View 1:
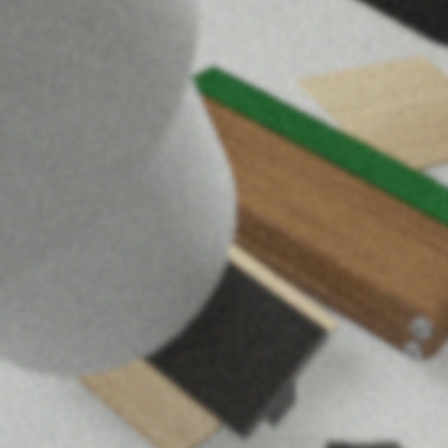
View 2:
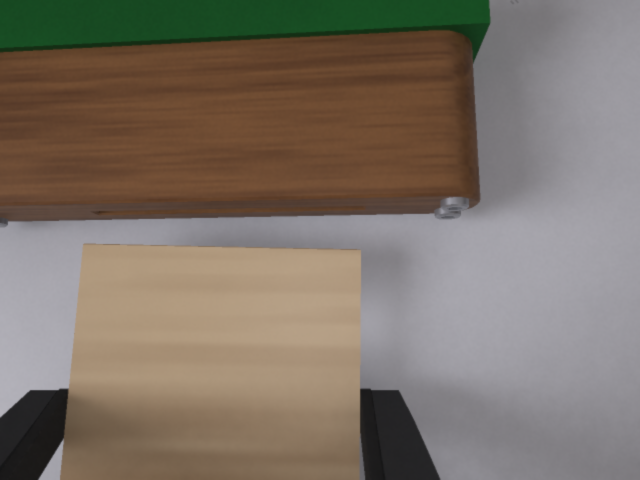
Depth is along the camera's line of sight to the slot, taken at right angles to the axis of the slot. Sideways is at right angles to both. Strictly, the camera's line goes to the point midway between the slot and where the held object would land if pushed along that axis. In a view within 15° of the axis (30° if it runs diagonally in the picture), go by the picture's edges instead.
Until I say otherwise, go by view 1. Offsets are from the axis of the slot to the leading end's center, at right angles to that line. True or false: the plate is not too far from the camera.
True
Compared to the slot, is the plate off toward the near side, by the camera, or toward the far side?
Toward the near side, 1 mm.
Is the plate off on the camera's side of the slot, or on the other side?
the camera's side
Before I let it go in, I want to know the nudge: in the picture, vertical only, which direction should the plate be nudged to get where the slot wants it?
Down
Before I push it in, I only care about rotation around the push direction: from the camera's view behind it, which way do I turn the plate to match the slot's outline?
Counterclockwise
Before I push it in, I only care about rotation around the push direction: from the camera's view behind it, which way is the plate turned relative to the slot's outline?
Clockwise
